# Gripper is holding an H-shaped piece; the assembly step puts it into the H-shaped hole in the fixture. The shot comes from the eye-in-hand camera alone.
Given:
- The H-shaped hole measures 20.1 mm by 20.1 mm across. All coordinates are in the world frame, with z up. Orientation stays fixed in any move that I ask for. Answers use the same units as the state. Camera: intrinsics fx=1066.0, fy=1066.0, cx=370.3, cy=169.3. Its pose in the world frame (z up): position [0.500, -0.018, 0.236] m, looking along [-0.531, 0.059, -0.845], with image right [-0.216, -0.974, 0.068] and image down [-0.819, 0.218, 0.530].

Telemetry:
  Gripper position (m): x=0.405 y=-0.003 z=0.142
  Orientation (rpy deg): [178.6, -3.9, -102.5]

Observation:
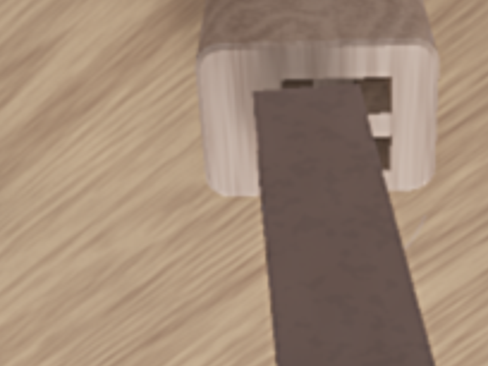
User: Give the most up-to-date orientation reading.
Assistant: [178.6, -3.9, -102.5]

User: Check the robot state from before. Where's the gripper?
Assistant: x=0.405 y=-0.003 z=0.142

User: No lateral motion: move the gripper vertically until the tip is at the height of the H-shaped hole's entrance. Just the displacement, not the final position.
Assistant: x=0.000 y=0.000 z=-0.008
